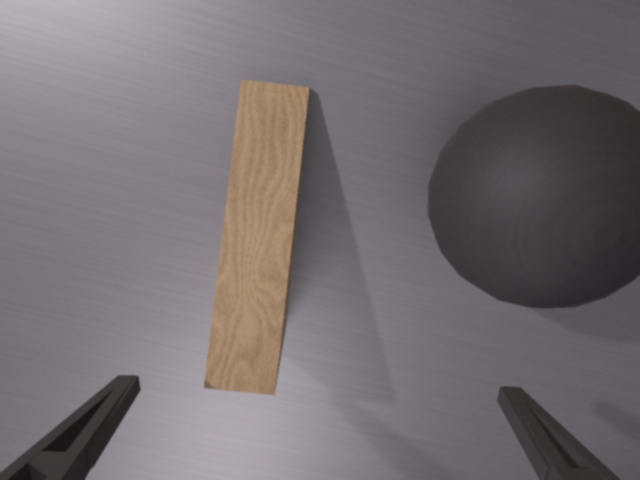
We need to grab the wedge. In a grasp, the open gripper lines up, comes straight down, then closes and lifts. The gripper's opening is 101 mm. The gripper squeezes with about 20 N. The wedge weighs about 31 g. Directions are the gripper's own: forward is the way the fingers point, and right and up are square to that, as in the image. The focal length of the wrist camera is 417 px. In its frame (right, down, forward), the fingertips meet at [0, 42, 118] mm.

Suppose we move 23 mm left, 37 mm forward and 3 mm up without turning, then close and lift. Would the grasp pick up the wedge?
Yes
